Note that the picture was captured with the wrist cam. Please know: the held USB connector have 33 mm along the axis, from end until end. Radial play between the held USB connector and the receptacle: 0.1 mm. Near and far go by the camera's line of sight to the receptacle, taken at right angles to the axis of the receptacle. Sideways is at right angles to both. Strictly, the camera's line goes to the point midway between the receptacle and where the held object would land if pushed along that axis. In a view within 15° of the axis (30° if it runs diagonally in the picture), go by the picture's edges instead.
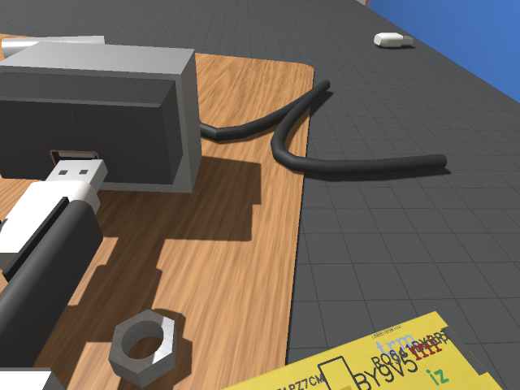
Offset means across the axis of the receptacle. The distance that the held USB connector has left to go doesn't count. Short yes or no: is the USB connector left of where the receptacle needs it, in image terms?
No
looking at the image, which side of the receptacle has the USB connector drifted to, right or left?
right
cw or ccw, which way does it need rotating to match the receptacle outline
cw
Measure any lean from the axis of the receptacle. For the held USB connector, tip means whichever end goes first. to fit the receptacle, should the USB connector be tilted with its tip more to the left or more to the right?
right
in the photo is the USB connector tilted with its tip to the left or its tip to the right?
left
